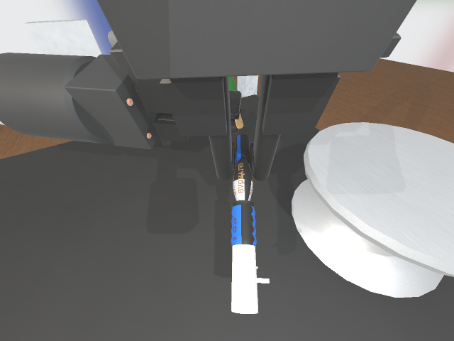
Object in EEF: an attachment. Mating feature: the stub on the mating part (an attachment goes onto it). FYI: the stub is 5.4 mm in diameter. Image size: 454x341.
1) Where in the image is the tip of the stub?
(240, 126)

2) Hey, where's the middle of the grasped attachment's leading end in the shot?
(242, 138)

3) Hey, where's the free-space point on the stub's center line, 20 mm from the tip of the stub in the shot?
(245, 145)

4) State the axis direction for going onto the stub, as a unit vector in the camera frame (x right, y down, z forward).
[-0.15, -0.82, 0.55]

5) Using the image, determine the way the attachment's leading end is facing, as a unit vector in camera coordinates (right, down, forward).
[0.04, -0.85, 0.53]

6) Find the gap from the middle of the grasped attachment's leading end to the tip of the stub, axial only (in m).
0.0118 m

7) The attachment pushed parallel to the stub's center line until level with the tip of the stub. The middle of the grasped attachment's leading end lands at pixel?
(239, 127)

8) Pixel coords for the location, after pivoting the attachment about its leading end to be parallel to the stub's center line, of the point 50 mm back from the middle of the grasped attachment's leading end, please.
(259, 201)

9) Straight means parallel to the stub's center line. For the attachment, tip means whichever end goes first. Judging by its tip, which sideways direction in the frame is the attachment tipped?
Right
